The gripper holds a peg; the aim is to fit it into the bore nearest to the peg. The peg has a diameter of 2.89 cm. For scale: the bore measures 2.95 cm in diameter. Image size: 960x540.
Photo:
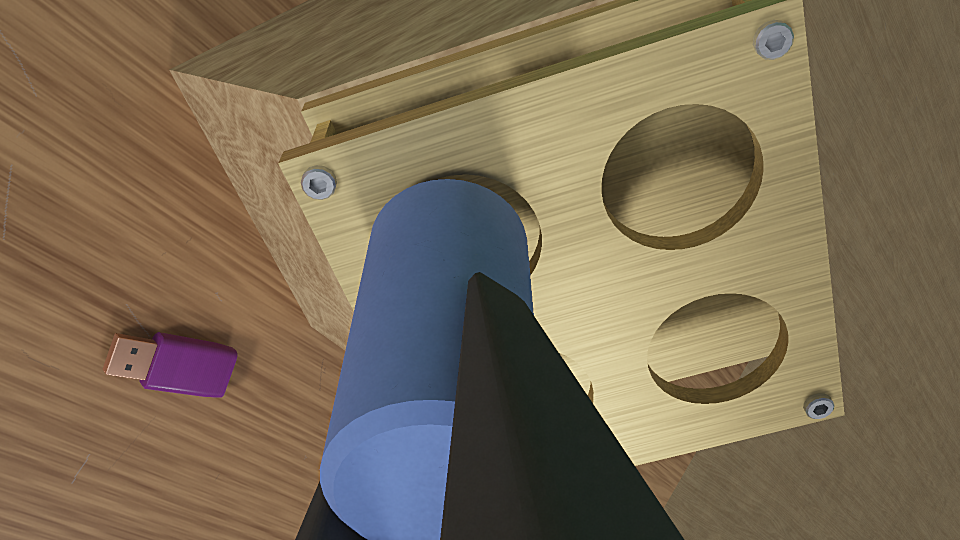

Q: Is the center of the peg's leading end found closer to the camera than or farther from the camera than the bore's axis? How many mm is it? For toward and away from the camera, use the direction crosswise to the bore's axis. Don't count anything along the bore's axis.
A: 2.2 mm closer
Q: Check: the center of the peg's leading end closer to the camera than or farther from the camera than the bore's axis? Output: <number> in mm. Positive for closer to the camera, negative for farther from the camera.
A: 2.2
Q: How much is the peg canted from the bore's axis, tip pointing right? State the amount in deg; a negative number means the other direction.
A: 1.5
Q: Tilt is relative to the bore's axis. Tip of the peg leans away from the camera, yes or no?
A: No
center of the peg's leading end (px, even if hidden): [449, 243]
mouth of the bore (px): [464, 244]
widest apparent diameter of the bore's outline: 154 px
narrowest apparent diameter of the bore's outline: 132 px
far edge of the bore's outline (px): [464, 307]
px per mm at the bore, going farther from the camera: 4.5
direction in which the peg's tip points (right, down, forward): [0.00, -0.57, 0.82]
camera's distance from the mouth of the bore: 15.1 cm
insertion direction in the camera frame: [-0.02, -0.54, 0.84]
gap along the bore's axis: 3.2 mm
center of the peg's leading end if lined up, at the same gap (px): [464, 253]
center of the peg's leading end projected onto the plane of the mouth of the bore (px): [449, 234]
